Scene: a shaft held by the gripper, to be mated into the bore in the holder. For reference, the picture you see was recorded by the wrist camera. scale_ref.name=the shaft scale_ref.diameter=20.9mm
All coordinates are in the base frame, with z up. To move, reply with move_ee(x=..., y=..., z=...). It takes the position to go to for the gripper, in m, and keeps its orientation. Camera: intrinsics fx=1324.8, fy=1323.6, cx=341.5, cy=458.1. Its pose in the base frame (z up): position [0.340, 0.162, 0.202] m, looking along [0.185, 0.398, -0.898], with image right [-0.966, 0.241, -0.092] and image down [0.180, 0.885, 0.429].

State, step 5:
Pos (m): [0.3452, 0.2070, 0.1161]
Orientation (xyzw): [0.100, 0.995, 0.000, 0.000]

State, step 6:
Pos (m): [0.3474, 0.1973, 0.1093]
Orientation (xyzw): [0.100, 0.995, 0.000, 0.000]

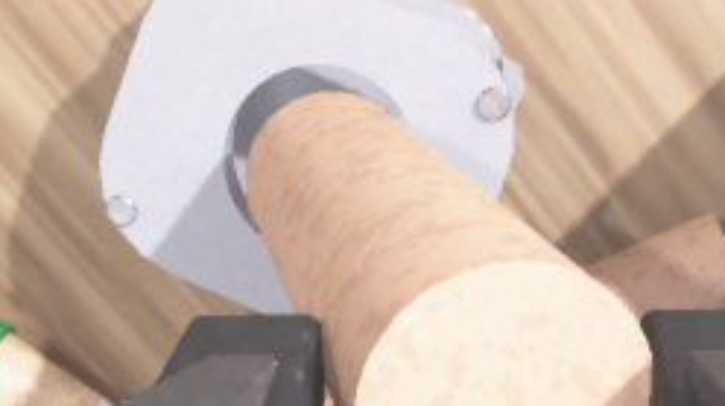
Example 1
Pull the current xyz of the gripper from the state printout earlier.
[0.3474, 0.1973, 0.1093]

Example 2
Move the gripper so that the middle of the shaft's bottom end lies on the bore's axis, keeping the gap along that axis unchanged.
move_ee(x=0.3497, y=0.1970, z=0.1093)

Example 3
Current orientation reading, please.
[0.100, 0.995, 0.000, 0.000]

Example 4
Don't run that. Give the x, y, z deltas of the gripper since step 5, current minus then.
[0.0022, -0.0097, -0.0068]
